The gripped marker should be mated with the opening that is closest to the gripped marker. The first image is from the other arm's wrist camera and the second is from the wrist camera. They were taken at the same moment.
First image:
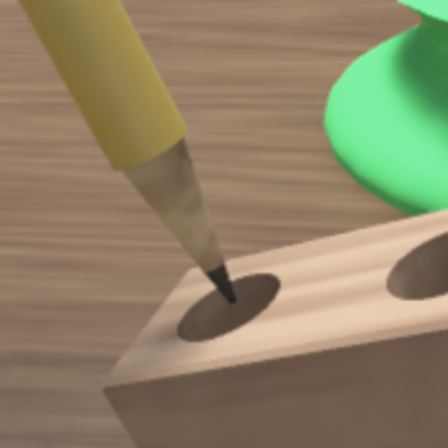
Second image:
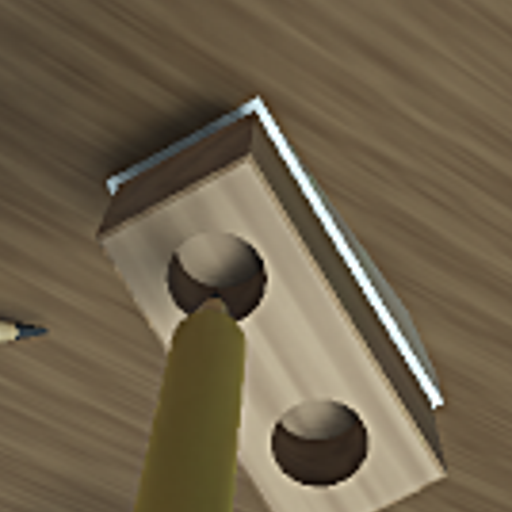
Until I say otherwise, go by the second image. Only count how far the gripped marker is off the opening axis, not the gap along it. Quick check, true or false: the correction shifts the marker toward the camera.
True
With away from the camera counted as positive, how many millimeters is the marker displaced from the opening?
2.7 mm
